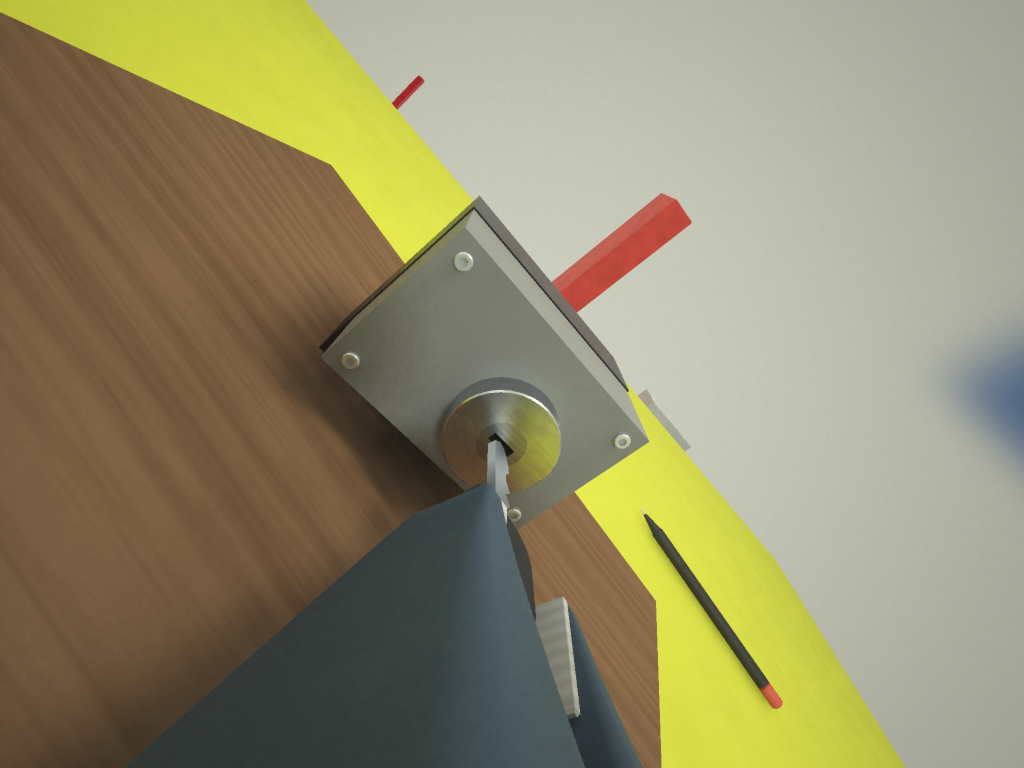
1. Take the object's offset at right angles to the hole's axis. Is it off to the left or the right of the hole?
left

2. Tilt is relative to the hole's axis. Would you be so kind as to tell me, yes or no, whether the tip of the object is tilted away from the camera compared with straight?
Yes

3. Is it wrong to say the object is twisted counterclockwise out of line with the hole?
Yes

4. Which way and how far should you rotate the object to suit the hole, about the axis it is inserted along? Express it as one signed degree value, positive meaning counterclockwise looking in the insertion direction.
+13°

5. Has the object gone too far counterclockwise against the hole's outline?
No
